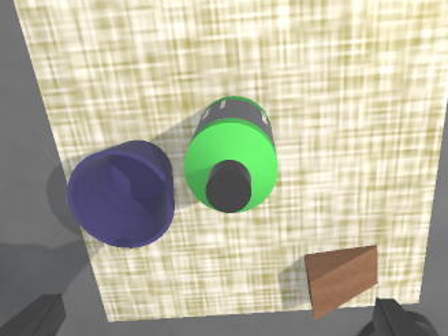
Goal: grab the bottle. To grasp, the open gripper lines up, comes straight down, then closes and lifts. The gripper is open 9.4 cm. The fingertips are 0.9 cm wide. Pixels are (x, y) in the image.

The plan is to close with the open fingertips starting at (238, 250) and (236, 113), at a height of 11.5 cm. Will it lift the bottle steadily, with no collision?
Yes.
